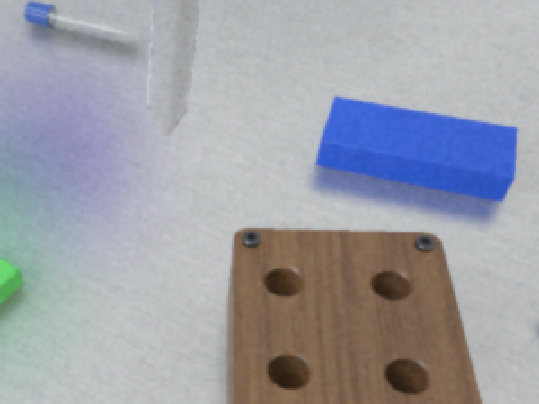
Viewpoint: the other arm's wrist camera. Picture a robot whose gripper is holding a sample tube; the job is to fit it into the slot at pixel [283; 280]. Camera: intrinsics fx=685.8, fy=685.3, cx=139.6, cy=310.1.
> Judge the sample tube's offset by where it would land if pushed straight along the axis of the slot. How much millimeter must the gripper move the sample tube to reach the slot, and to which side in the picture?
31.4 mm to the right

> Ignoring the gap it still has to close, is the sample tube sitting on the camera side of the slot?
Yes

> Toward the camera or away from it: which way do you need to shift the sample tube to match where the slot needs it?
Away

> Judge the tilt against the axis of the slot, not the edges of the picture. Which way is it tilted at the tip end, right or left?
left

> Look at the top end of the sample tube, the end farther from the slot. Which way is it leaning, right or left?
Right

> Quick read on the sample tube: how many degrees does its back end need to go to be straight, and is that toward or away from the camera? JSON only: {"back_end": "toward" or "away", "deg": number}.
{"back_end": "away", "deg": 2.6}

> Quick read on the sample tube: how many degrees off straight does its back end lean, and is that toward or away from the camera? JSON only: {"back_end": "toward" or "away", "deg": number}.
{"back_end": "toward", "deg": 2.6}
